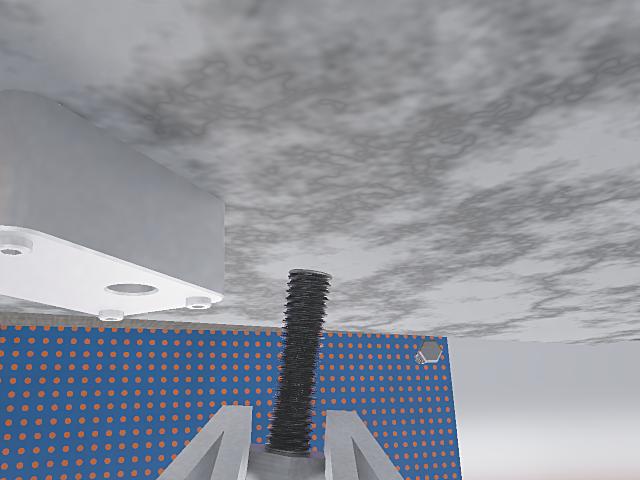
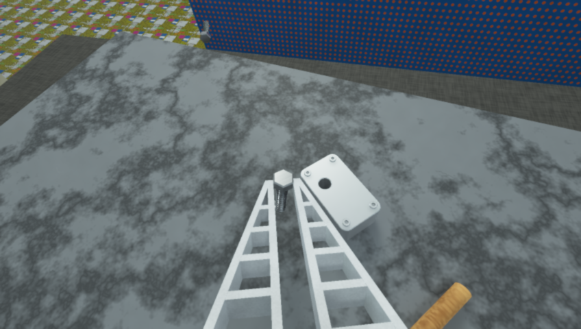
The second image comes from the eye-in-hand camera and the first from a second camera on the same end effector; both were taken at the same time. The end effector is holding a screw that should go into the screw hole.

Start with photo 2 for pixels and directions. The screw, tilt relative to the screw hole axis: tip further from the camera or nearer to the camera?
Nearer
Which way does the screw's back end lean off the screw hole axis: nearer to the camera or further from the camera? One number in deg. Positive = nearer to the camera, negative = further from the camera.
-6.4
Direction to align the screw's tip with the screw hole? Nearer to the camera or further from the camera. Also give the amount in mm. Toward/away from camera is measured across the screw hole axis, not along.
18.5 mm further
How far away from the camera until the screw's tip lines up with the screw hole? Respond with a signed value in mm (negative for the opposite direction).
18.5
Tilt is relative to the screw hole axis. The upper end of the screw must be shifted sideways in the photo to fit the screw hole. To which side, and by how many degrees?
Left, 9.1°
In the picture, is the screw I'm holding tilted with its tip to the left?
Yes
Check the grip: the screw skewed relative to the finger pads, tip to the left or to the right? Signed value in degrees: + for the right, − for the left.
-4.3
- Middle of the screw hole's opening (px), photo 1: (131, 290)
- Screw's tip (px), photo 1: (310, 273)
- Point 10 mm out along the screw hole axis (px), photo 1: (129, 340)
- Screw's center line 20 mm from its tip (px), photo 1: (295, 389)
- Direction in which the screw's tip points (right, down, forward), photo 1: [0.13, -0.97, 0.20]
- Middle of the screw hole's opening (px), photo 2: (324, 183)
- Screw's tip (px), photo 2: (280, 207)
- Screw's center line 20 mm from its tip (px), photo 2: (281, 192)
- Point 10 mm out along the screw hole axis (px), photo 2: (325, 176)
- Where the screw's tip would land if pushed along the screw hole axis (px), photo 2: (280, 209)
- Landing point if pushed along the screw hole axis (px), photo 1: (310, 261)
